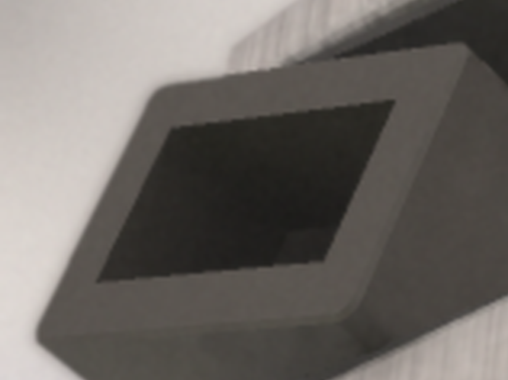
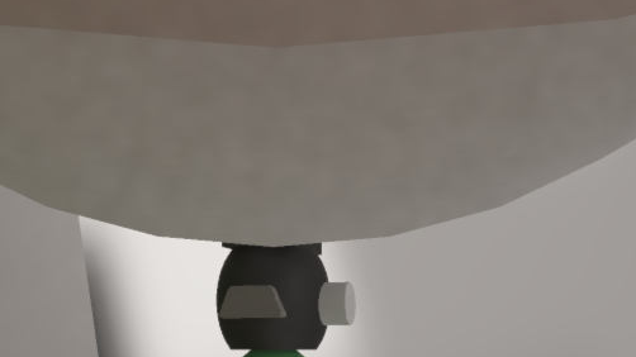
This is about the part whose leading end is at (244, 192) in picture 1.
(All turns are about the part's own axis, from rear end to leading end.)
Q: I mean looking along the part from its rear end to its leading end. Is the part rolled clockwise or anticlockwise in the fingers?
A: anticlockwise
